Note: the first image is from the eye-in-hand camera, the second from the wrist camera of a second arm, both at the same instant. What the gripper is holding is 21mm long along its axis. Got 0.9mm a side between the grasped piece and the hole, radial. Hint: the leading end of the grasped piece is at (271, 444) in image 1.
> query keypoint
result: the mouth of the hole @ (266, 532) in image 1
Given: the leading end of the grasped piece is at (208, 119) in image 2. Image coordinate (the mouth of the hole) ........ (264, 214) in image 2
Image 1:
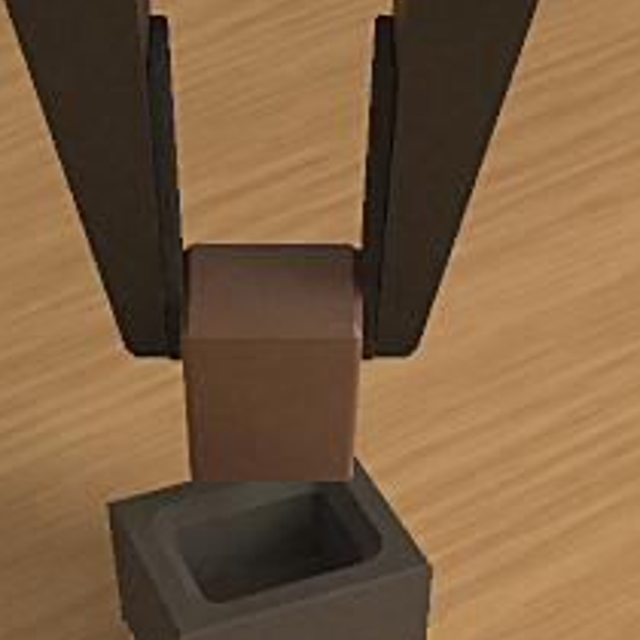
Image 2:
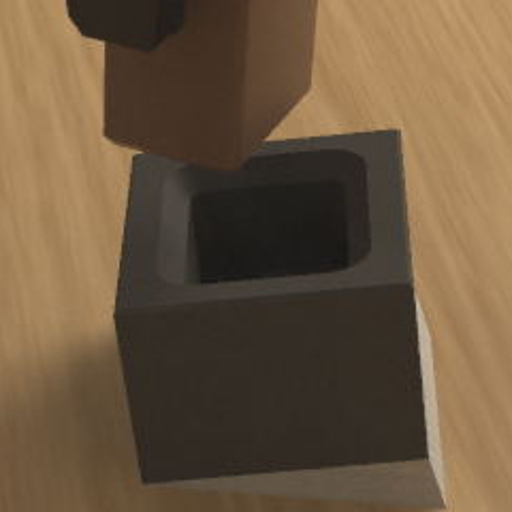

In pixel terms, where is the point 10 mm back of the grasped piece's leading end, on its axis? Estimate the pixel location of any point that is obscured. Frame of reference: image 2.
(214, 9)

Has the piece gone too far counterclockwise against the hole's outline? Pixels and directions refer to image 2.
No

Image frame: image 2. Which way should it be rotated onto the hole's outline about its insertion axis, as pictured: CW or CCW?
CCW

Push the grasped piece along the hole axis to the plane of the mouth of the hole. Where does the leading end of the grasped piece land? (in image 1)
(272, 506)

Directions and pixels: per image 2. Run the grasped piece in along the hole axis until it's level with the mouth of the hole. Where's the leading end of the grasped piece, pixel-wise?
(220, 206)

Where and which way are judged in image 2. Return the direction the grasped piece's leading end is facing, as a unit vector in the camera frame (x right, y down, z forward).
[-0.07, 0.77, 0.64]

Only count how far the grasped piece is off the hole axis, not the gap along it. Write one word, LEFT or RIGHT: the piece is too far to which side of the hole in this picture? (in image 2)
LEFT

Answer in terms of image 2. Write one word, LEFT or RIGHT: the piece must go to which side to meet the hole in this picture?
RIGHT

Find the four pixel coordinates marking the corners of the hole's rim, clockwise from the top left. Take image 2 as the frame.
(187, 172), (343, 157), (347, 259), (179, 275)

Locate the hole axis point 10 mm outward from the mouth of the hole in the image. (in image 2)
(250, 105)

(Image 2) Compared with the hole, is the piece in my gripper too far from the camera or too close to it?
It's too far from the camera.

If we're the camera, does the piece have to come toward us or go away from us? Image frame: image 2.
toward us

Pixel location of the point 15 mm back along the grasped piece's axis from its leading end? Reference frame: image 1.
(271, 330)

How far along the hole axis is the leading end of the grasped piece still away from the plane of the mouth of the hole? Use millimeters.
8.1 mm

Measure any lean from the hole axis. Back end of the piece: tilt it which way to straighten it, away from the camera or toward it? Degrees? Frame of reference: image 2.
Away from the camera, 4°

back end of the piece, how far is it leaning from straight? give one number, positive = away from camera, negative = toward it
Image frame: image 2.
-4°

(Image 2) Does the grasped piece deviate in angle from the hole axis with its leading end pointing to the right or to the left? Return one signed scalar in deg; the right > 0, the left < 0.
-10

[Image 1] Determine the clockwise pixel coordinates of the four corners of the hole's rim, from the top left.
(165, 516), (320, 474), (369, 547), (208, 593)

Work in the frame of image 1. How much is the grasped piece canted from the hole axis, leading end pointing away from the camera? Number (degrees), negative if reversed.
10

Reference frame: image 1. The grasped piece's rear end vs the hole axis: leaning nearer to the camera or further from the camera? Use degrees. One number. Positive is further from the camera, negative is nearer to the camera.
-10
